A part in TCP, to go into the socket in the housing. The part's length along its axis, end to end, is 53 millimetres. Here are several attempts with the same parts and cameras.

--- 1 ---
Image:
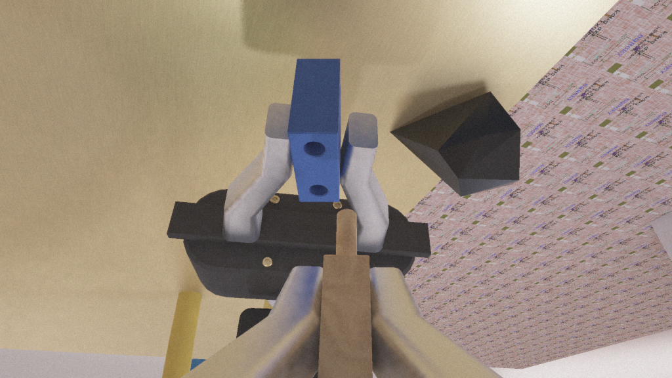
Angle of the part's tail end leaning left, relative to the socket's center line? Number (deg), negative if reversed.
0
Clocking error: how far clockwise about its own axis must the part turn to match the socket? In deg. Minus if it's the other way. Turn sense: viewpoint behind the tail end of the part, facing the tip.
0
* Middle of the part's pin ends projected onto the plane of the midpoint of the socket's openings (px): [347, 177]
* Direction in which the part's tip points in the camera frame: [0.02, -0.82, 0.57]

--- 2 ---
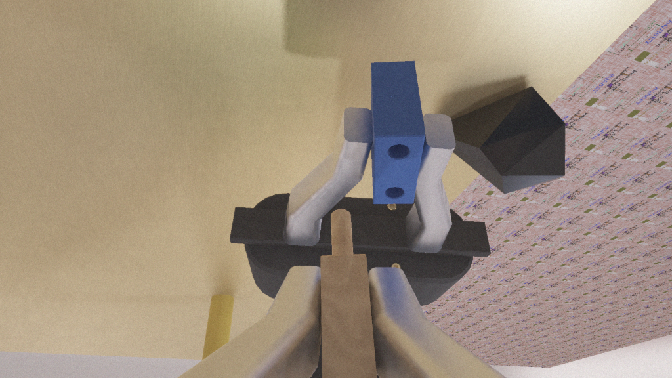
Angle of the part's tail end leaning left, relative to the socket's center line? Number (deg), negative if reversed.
-3
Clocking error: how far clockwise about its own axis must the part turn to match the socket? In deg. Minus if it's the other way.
-3
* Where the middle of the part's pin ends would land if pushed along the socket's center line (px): [342, 176]
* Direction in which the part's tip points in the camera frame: [-0.04, -0.82, 0.58]
